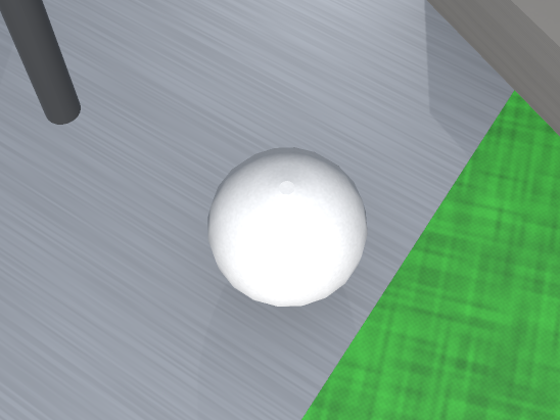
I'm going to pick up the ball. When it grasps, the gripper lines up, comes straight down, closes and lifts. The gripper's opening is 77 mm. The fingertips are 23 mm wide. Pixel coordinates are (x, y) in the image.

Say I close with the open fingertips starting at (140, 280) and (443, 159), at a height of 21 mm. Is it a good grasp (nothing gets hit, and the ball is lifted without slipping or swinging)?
Yes
